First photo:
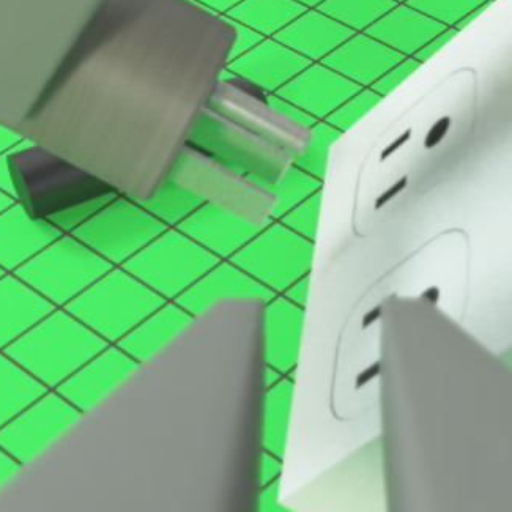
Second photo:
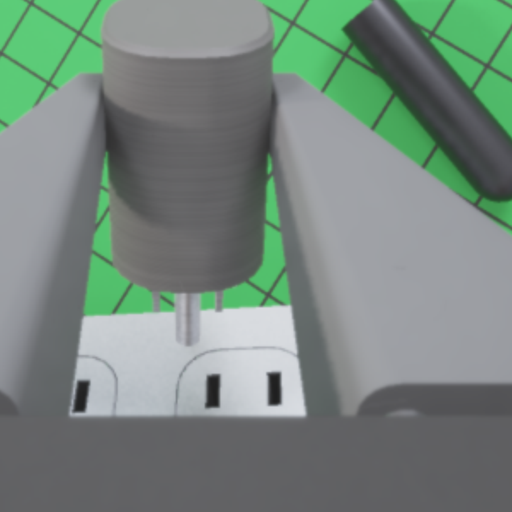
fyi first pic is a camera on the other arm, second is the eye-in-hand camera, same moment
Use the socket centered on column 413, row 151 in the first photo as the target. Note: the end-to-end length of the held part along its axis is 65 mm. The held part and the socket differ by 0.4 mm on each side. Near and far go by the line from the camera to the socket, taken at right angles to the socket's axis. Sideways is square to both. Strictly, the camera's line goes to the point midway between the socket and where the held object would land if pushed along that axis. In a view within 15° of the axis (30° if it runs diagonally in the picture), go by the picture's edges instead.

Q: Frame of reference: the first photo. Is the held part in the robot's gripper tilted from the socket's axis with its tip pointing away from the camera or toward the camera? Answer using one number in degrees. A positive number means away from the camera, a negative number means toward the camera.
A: -14
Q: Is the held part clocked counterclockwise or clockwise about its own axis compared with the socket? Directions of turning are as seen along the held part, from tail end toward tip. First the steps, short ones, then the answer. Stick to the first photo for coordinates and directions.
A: Across its tip, its midline runs from [269, 204] to [313, 133]
Matched to the socket, that would run from [270, 202] to [312, 135]
So it's rolled about 4° counterclockwise
So: Counterclockwise
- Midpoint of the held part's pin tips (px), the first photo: [291, 169]
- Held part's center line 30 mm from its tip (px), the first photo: [128, 81]
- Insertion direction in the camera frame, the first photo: [0.76, 0.49, 0.42]
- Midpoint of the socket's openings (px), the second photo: [243, 412]
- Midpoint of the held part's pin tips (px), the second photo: [187, 319]
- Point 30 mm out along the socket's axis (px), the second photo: [225, 322]
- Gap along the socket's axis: 16.6 mm
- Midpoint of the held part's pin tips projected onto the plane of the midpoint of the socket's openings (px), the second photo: [199, 367]
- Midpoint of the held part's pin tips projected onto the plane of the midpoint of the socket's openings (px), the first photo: [366, 222]
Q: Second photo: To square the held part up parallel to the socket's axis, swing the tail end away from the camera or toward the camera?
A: Toward
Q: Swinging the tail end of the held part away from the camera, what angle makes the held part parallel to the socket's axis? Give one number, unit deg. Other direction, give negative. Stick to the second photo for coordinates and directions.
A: -12
